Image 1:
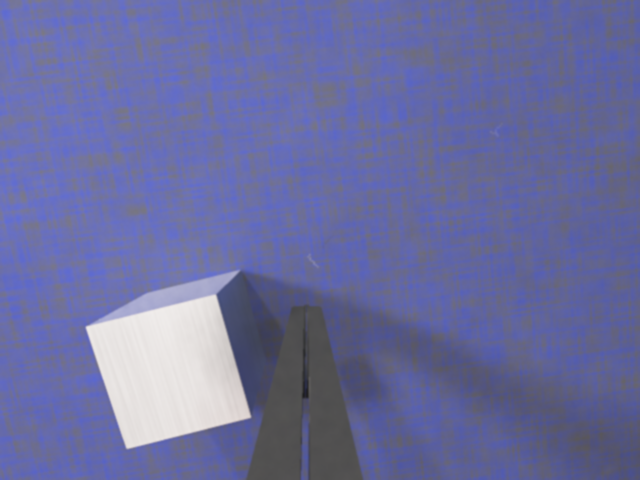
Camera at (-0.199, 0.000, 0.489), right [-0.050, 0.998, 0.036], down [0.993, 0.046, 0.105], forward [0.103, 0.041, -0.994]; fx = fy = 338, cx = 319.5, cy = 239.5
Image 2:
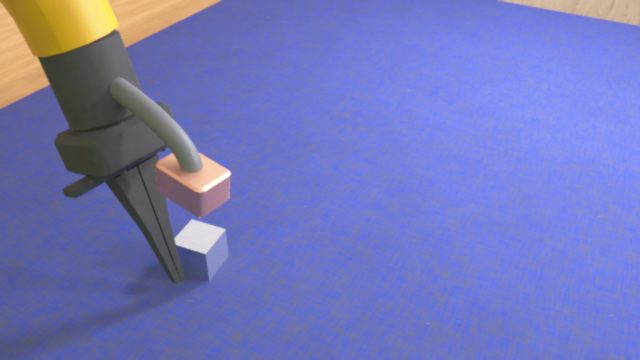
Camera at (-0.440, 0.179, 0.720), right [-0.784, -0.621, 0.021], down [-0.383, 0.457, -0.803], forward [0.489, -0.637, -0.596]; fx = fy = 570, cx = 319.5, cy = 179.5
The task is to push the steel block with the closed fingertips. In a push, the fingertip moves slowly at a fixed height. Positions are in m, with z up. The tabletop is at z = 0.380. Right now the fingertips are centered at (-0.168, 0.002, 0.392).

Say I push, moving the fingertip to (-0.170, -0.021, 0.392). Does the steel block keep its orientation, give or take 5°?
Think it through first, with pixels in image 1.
The push goes from (306, 312) to (228, 301).
In image 1, it goes mostly left.
The center of mass is at (191, 346). Projected to the push's height, it's at (195, 342).
The push's line passes above the center of mass.
Pushing left, above the center of mass, turns it counterclockwise.
Answer: No

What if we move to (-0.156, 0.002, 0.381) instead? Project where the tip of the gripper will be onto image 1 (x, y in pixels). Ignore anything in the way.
(305, 335)

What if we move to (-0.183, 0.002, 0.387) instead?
(308, 259)
